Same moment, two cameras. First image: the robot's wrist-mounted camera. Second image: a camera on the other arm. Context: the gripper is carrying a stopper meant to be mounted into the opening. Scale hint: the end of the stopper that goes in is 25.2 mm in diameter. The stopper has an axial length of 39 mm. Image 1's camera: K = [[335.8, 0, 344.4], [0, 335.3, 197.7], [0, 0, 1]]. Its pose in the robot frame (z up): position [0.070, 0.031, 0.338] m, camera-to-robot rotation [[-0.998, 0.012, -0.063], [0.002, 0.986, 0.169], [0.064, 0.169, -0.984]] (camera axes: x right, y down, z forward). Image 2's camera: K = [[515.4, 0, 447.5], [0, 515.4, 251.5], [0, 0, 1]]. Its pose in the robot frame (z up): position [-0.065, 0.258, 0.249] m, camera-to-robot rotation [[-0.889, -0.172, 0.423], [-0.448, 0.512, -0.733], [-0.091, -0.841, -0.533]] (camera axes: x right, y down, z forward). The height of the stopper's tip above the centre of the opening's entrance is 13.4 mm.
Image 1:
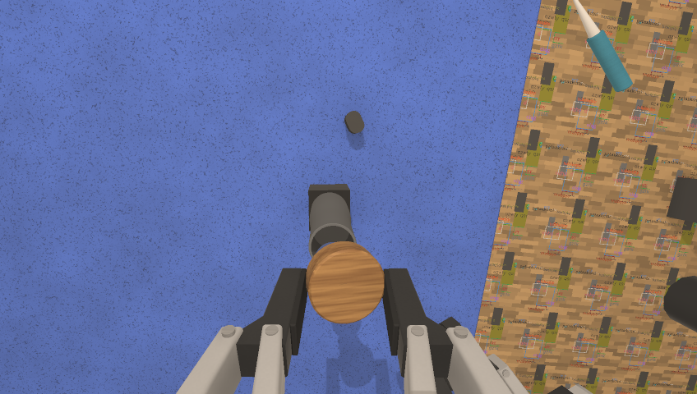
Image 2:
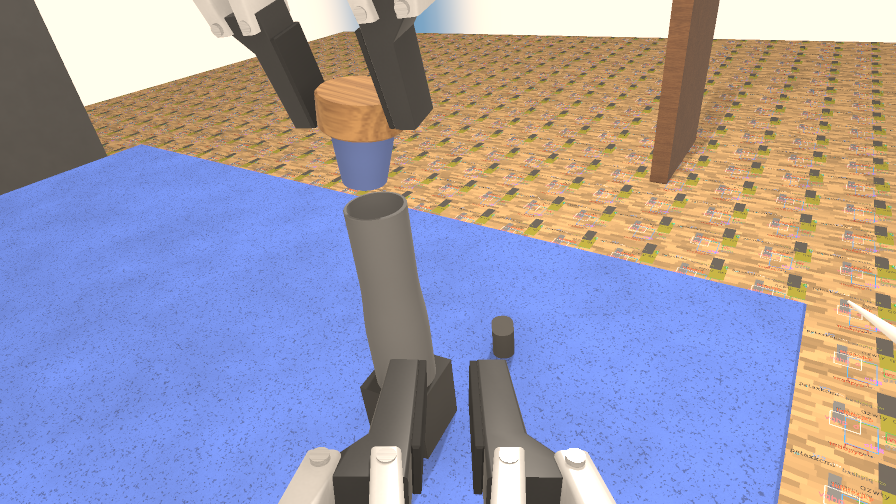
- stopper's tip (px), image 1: [331, 258]
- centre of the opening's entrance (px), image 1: [332, 246]
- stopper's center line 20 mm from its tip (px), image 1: [339, 272]
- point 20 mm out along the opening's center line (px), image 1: [333, 258]
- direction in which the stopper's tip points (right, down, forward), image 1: [-0.23, -0.16, 0.96]
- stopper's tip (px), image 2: [364, 179]
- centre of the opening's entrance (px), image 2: [375, 205]
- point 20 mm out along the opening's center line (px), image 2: [367, 163]
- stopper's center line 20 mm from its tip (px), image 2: [362, 136]
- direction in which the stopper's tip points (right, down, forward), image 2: [-0.06, 0.80, 0.59]
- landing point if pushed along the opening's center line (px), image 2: [370, 207]
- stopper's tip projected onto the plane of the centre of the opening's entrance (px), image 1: [331, 250]

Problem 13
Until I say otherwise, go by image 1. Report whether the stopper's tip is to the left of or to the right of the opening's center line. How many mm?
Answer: left, 1.2 mm

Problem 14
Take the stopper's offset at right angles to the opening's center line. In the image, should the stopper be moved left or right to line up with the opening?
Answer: Right

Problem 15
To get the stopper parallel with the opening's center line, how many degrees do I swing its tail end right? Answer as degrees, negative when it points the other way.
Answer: -9

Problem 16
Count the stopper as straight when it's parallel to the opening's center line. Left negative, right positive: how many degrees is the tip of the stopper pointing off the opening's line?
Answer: -9°

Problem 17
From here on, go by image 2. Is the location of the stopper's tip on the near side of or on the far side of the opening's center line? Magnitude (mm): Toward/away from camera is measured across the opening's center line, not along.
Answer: near side, 1.3 mm

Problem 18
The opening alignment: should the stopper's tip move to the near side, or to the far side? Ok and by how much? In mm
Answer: far side, 1.3 mm
